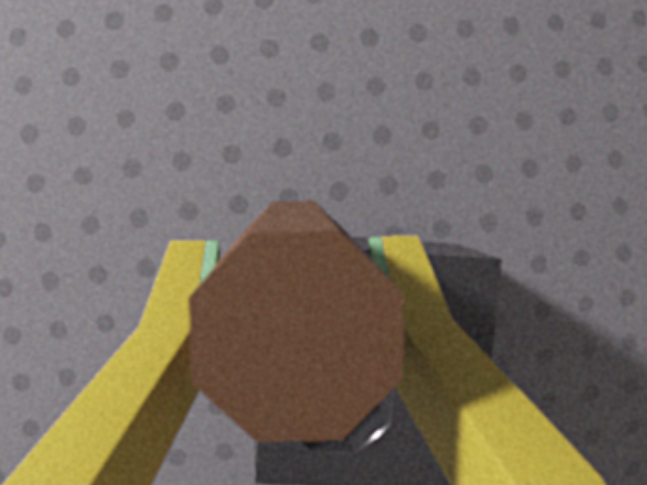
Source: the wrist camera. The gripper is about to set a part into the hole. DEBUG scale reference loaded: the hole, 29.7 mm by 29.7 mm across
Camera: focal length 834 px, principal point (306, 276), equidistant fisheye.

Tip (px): (294, 251)
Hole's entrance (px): (336, 399)
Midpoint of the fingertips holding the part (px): (294, 269)
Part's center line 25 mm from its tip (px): (294, 261)
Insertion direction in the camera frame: [-0.07, -0.12, 0.99]
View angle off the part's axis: 5 degrees
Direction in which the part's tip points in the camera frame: [-0.02, -0.12, 0.99]
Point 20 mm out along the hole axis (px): (345, 421)
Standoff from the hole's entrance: 4.4 mm
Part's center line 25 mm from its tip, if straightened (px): (300, 261)
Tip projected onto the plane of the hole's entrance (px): (293, 249)
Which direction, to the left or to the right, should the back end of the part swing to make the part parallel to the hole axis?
Right
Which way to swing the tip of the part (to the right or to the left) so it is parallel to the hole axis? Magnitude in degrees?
3 degrees left
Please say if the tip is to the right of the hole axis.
No
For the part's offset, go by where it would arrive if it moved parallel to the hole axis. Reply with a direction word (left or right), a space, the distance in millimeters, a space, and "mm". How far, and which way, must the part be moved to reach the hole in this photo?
right 11.5 mm
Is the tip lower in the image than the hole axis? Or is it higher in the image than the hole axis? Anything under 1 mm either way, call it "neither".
Higher
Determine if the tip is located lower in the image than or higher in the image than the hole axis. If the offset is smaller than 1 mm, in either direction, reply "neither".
Higher
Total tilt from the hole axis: 3 degrees
